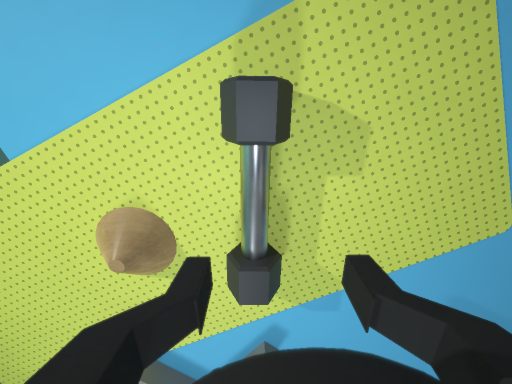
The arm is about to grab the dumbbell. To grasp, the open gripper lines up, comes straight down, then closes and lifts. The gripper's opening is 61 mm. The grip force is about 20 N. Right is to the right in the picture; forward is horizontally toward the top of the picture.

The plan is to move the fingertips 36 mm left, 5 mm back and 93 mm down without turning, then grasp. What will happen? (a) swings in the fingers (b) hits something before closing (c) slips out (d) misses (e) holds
b

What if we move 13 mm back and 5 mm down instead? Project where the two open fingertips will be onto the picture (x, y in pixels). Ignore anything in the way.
(215, 285) and (336, 284)

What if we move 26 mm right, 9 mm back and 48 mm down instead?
(264, 233) and (353, 232)
